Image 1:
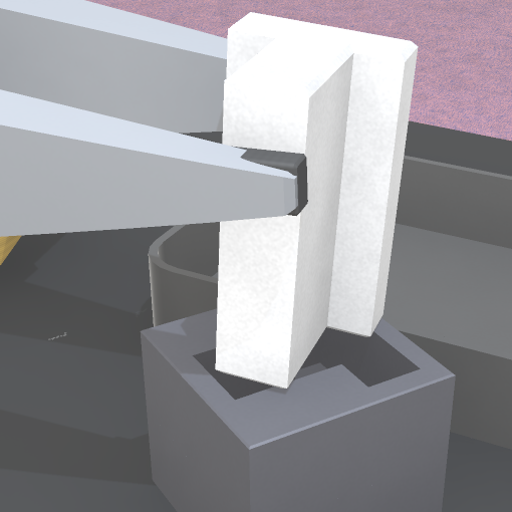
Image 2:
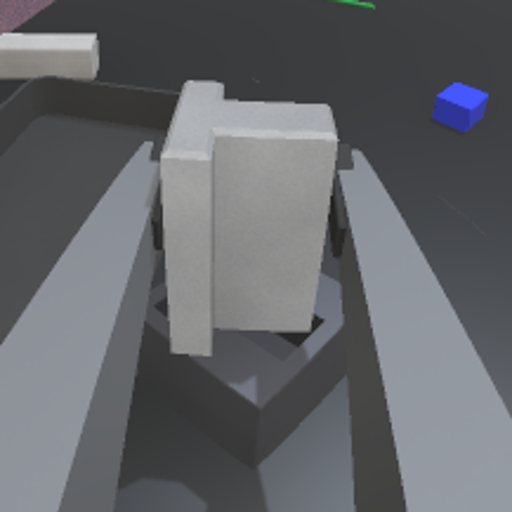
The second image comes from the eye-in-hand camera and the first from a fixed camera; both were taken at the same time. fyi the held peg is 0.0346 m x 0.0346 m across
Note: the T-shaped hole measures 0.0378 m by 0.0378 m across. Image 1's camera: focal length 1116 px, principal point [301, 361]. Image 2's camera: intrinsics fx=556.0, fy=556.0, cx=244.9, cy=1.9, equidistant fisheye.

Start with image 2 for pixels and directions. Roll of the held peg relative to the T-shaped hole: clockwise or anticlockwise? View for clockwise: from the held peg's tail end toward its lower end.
Anticlockwise
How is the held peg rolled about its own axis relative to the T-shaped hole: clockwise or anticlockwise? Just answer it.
Anticlockwise
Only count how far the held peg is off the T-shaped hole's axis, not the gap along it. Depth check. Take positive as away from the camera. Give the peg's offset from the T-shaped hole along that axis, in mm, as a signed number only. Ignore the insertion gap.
-3.4
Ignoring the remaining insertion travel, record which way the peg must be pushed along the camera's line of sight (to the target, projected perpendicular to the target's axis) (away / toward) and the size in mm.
Away, 3.4 mm
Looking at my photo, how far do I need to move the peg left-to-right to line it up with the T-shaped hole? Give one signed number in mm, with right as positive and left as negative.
+1.5 mm
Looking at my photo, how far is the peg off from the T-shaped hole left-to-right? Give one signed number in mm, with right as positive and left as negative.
-1.5 mm
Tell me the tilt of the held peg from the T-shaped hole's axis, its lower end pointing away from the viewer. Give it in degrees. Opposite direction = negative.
-4
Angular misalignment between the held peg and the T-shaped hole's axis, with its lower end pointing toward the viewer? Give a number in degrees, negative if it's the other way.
4
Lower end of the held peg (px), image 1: [281, 340]
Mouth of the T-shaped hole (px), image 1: [293, 351]
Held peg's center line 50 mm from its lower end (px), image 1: [296, 115]
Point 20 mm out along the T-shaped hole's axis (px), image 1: [294, 266]
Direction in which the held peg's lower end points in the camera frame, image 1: [-0.07, 0.82, 0.57]
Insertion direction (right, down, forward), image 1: [-0.01, 0.84, 0.55]
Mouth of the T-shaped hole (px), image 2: [250, 305]
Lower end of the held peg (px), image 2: [244, 312]
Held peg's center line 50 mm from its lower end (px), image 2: [251, 161]
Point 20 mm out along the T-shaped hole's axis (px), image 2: [252, 257]
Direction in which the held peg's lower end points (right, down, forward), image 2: [-0.04, 0.96, 0.28]
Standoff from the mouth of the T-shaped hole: 1.1 mm
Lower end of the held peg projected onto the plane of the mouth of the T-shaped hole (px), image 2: [244, 314]
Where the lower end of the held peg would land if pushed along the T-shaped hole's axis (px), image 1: [281, 344]
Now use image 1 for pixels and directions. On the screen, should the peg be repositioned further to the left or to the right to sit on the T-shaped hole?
It should be repositioned further to the right.
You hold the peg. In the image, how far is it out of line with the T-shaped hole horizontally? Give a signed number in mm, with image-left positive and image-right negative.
+2.6 mm
